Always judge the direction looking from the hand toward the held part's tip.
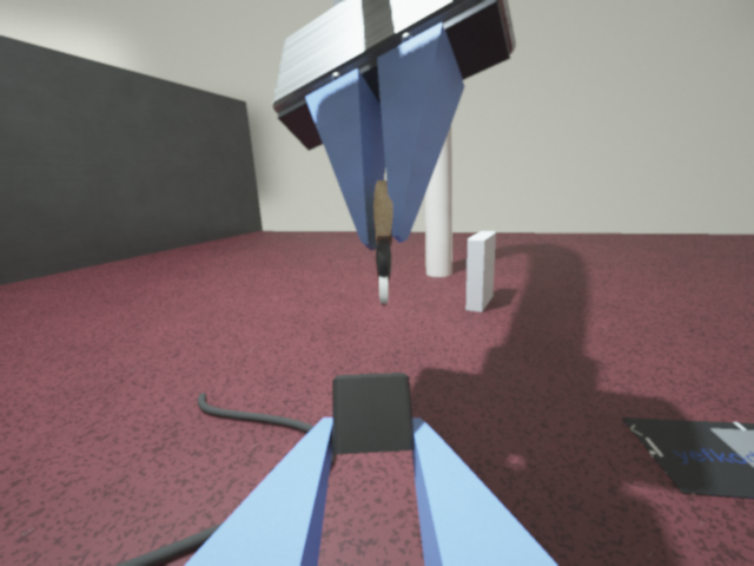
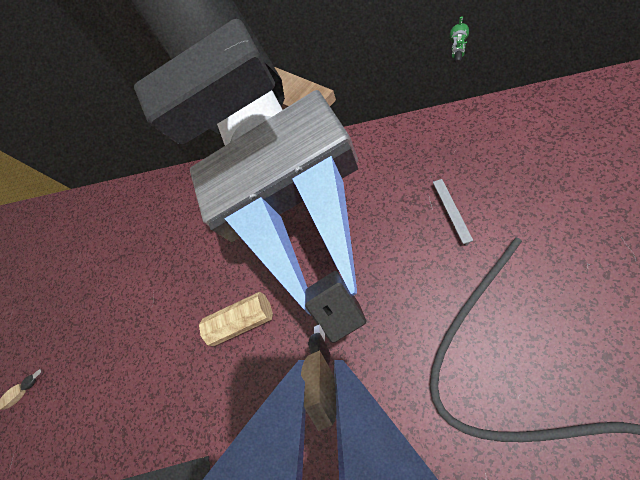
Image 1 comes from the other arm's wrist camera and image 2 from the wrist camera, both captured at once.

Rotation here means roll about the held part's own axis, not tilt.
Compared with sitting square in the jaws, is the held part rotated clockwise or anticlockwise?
anticlockwise
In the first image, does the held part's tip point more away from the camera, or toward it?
toward
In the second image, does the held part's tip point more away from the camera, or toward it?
away
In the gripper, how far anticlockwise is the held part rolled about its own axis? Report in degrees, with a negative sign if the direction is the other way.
26
